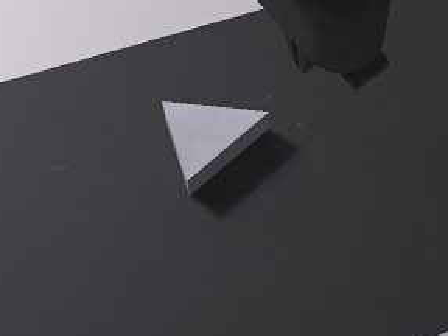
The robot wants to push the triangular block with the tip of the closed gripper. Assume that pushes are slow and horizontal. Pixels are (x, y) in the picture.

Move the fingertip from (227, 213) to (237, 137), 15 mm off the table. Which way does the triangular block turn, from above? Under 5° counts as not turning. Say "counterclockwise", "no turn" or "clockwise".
counterclockwise
